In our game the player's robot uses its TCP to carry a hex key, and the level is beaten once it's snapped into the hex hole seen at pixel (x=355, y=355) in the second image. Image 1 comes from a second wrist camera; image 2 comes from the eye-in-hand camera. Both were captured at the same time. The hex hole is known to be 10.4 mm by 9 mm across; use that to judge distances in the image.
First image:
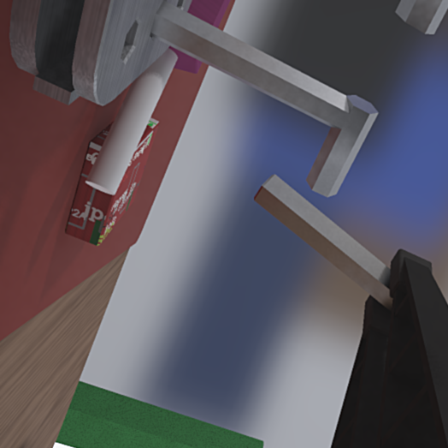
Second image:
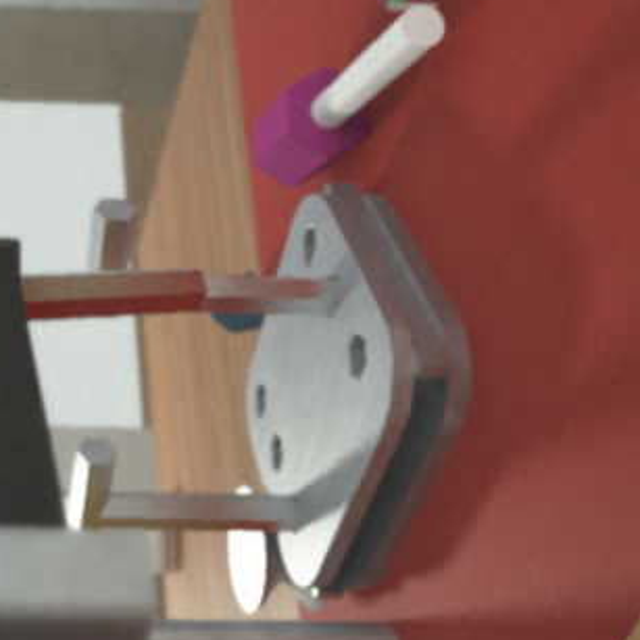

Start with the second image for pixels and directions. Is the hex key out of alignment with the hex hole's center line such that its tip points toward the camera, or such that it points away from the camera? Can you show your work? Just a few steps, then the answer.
If it were straight, the hex key would be seen about 77° from end-on
It's seen about 59° from end-on
Its tail end leans 77 - 59 = 18° toward the camera, so its tip points away from the camera
Answer: away
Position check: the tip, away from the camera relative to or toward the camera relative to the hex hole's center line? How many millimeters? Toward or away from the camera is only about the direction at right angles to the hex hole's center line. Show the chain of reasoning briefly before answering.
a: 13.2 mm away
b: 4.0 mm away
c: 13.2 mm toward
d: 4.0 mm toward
The second image: tip at (197, 289), hex hole at (355, 355)
The first image: tip at (264, 186), hex hole at (131, 40)
Let g be the gap along the axis, d the offset away from the second image's camera, and s the offset downward in the second image
s ≈ -13.1 mm
In the second image it looks 30.2 mm out along the axis: 0.92 g + 0.39 d + 0.01 s = 30.2
In the first image it looks 17.8 mm across the axis (down is positive): -0.89 d - 0.46 s = 17.8
Solving: g = 38.6 mm, d = -13.2 mm
Answer: c
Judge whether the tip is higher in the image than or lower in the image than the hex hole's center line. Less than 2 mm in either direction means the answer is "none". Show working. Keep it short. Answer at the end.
Tip at (197, 289), hex hole at (355, 355)
Gap along the axis ≈ 38.4 mm
Pushed straight in, it lands at (384, 294)
Its miss has a component of 62.1 px up in the image
Scale that way ≈ 4.74 px/mm
Offset = 62.1 / 4.74 = 13.1 mm
Answer: higher
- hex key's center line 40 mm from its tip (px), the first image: (385, 286)
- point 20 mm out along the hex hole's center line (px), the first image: (218, 84)
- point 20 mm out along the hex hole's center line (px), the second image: (265, 353)
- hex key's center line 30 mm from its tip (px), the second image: (60, 296)
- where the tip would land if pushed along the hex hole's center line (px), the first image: (109, 116)
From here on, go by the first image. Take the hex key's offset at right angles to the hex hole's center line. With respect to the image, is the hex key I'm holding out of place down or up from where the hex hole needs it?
down
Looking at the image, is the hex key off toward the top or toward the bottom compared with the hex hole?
It's off toward the bottom of the image.
